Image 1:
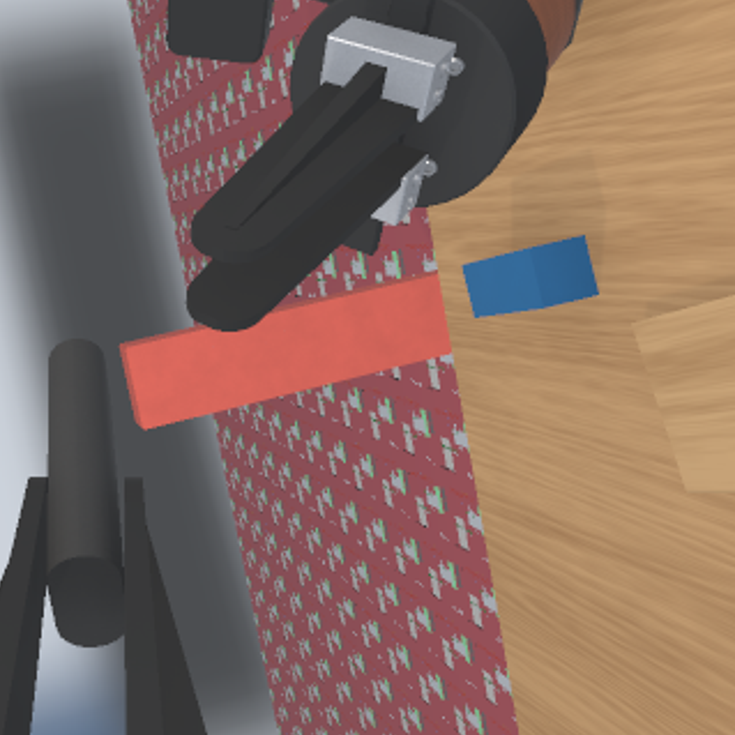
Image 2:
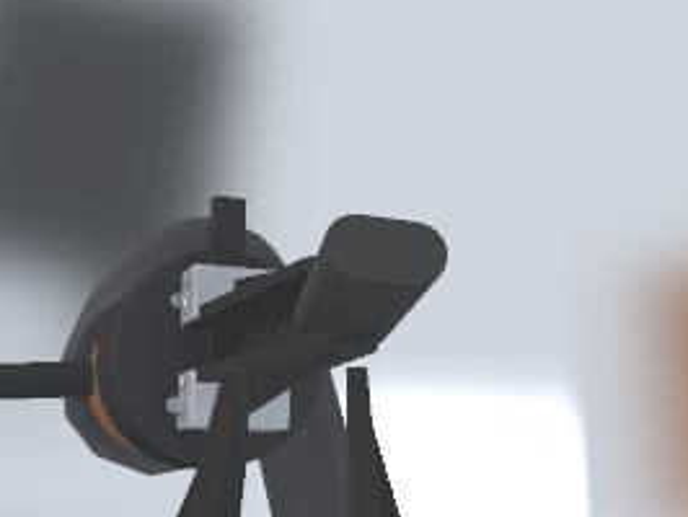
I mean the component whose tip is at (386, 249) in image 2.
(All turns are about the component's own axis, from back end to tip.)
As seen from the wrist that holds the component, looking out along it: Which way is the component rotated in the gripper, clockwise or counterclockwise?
Counterclockwise
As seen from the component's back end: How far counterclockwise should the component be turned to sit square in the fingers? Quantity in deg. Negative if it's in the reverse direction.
-6
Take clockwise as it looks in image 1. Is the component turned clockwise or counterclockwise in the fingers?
Counterclockwise
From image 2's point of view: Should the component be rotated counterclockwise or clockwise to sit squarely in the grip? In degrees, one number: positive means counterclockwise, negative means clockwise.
6
